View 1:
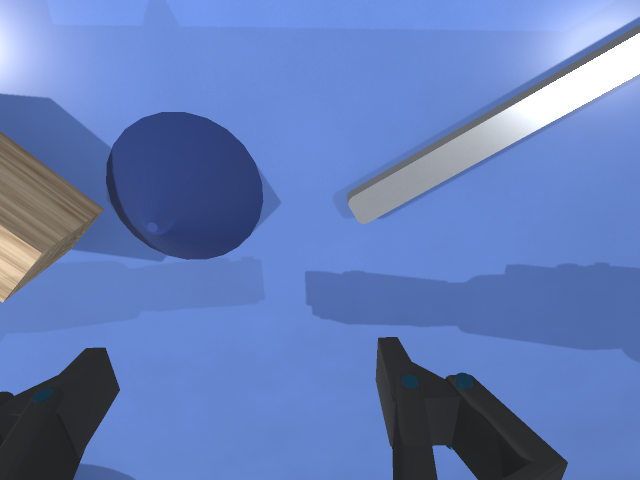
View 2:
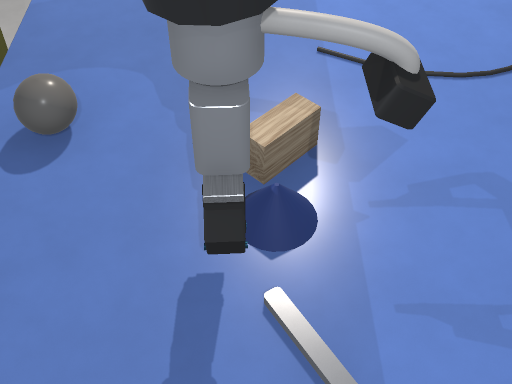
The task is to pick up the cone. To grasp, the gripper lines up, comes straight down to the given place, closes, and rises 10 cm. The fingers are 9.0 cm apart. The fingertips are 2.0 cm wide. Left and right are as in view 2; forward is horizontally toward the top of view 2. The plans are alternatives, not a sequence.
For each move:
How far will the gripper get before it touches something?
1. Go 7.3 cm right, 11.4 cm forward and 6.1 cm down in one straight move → About 6.0 cm
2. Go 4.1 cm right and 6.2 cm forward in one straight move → All the way
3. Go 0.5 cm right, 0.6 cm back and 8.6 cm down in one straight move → About 6.1 cm
